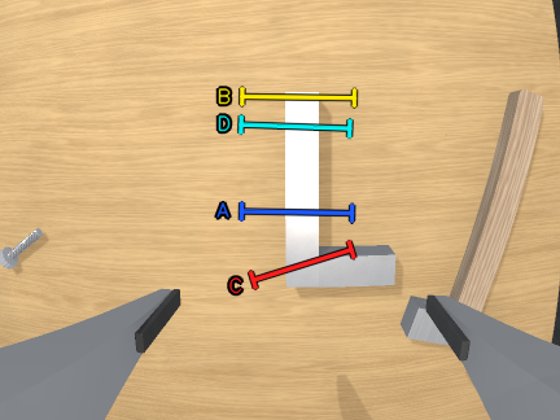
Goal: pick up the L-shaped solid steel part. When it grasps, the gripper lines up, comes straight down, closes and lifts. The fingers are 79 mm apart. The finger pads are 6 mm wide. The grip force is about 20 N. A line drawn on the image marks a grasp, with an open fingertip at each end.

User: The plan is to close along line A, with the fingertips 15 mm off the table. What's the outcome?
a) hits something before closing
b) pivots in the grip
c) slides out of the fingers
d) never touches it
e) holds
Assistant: e
